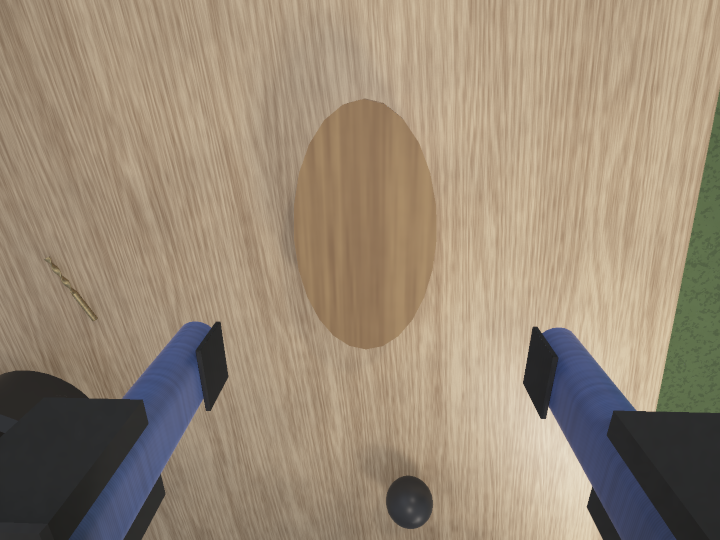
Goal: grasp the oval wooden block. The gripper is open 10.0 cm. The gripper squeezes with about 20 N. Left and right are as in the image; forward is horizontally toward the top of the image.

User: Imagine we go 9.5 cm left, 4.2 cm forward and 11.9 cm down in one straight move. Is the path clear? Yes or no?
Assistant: Yes
